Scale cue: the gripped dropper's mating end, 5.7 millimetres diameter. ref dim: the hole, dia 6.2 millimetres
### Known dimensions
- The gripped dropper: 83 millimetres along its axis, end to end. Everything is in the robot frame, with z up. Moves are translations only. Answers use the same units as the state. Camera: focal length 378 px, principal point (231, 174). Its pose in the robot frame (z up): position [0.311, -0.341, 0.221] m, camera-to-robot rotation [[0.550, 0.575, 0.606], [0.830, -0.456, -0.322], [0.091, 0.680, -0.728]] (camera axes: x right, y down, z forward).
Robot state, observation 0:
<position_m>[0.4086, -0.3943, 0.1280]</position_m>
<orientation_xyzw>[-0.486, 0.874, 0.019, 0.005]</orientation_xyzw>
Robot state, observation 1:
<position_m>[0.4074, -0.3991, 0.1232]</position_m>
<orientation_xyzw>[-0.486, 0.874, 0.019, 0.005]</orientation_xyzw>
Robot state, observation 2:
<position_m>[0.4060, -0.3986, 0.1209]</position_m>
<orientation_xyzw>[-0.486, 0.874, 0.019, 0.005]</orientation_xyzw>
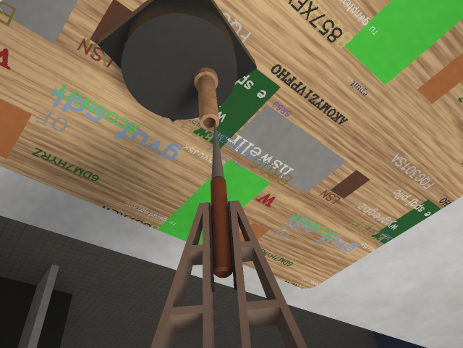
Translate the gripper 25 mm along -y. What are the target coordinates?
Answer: [0.4060, -0.4236, 0.1209]

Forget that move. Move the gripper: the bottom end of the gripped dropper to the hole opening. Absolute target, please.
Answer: [0.4041, -0.4005, 0.1193]

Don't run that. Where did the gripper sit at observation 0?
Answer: [0.4086, -0.3943, 0.1280]
